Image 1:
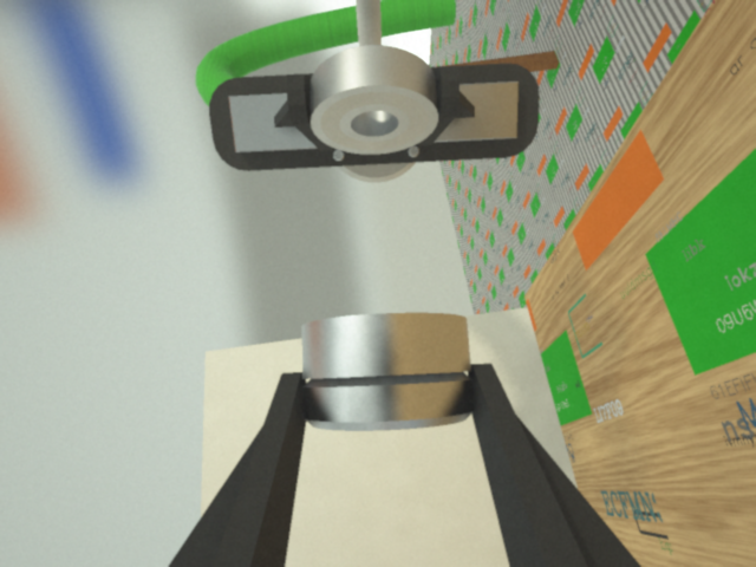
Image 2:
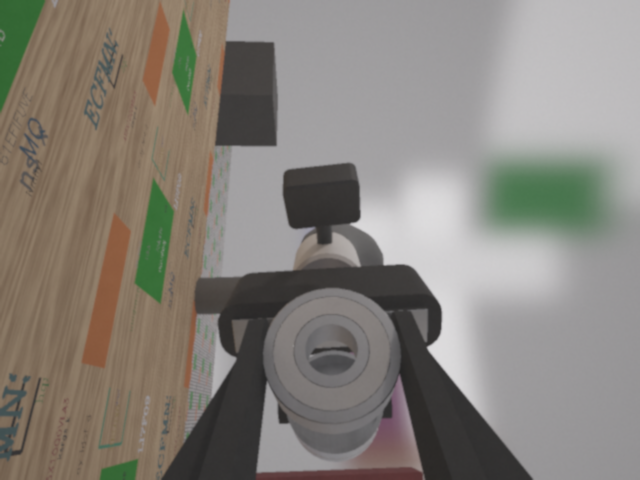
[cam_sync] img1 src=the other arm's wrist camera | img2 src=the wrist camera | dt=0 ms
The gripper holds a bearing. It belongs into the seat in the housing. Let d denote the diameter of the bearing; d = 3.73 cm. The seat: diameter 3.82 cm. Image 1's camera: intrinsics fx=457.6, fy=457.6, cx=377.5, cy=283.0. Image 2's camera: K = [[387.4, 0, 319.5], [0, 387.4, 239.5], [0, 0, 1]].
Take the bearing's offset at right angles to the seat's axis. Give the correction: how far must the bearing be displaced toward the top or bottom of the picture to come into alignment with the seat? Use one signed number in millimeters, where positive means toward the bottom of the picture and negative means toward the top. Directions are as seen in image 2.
-6 mm

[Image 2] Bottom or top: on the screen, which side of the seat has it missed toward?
bottom

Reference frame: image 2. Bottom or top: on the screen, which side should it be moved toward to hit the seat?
top
